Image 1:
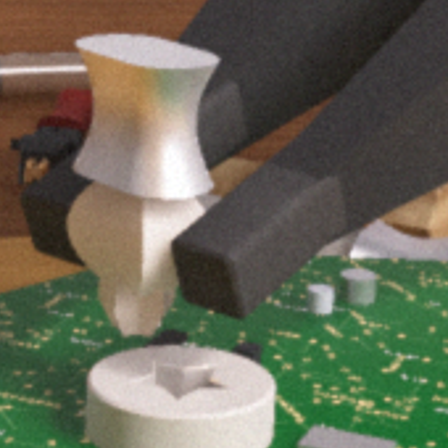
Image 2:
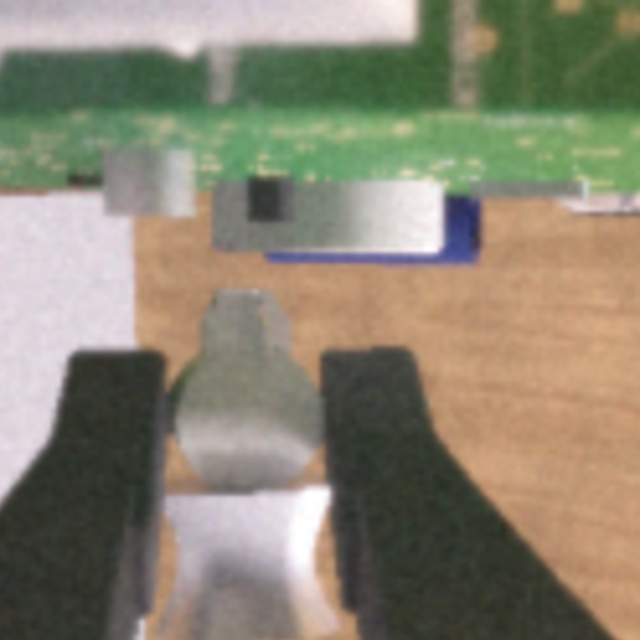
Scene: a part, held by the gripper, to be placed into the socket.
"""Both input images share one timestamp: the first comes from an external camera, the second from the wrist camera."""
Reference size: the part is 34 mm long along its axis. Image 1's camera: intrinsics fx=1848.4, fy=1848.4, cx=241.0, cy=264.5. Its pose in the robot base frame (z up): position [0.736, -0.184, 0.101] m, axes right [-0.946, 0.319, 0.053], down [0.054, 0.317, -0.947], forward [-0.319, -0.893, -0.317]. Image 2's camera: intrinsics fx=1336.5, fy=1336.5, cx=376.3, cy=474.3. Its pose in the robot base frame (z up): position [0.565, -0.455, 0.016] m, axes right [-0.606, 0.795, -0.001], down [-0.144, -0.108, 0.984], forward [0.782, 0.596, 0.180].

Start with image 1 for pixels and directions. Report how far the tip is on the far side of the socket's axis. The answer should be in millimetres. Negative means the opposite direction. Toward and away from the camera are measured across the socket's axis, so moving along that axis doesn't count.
6

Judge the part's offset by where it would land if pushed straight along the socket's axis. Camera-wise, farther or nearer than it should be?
Farther

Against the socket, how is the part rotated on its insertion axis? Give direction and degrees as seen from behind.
Clockwise 28°
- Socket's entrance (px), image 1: (181, 378)
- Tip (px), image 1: (136, 329)
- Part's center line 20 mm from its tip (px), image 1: (142, 170)
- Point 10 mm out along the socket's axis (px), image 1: (185, 299)
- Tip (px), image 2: (242, 289)
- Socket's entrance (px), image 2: (326, 251)
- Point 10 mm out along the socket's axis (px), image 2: (327, 353)
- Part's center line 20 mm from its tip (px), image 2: (245, 490)
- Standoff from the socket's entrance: 4 mm
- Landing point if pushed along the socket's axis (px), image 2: (241, 252)
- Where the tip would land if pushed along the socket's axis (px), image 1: (135, 357)
